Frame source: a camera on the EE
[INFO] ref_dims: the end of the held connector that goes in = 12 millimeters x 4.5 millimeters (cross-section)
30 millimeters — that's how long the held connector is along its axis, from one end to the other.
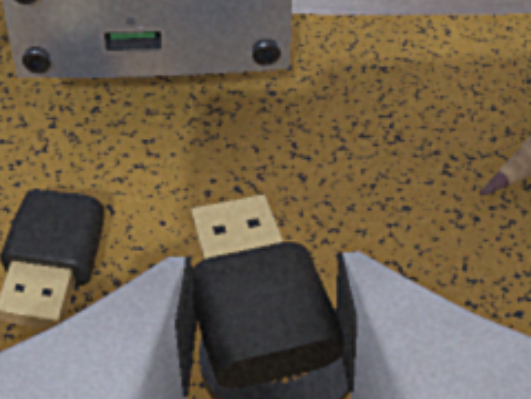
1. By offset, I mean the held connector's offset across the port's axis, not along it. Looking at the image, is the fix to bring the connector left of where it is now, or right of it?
The fix is to bring it left.
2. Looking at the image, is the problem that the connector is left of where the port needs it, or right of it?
It's right of it.
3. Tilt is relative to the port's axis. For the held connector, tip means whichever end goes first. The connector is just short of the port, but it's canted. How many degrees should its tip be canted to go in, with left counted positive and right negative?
-8°
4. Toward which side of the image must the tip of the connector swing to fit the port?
Right
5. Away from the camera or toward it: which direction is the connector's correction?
Toward the camera.
